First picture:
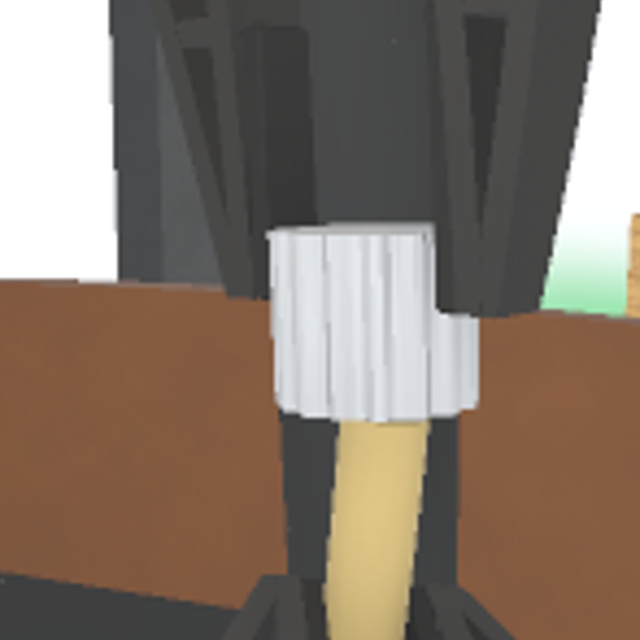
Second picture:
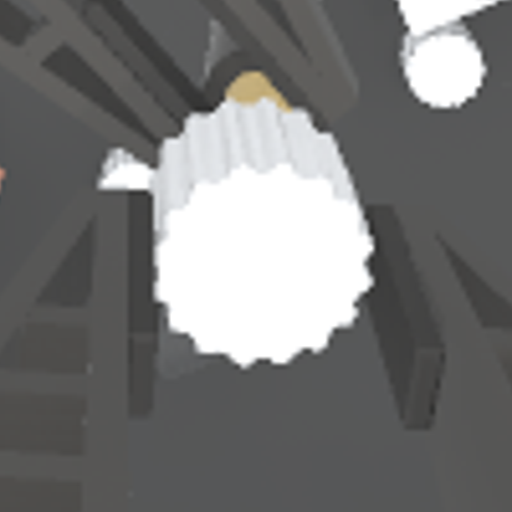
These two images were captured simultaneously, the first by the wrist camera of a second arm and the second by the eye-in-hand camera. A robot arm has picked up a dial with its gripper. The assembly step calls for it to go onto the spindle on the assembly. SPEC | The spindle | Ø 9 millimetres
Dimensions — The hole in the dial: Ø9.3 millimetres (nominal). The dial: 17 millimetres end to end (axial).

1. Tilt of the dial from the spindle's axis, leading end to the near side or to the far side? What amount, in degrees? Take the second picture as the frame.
far side, 2°
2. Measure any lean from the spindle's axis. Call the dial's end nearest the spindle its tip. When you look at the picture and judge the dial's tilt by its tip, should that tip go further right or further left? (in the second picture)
The tip should go further right.
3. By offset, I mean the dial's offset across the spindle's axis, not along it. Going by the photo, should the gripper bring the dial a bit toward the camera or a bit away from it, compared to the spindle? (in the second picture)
A bit away from the camera, 2.3 mm.
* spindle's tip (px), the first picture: (385, 413)
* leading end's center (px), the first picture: (377, 400)
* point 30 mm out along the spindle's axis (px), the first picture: (408, 113)
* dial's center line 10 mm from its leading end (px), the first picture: (375, 300)
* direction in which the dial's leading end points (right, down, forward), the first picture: [0.06, 0.94, 0.33]
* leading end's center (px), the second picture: (248, 192)
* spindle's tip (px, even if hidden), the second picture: (253, 206)
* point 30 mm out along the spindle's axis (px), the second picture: (240, 360)
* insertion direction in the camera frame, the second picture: [0.18, -0.42, 0.89]
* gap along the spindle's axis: 1.7 mm
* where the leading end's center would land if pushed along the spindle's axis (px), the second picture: (249, 185)
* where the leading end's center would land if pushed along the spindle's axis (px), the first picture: (376, 417)
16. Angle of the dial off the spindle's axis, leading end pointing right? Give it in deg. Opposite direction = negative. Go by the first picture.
+6
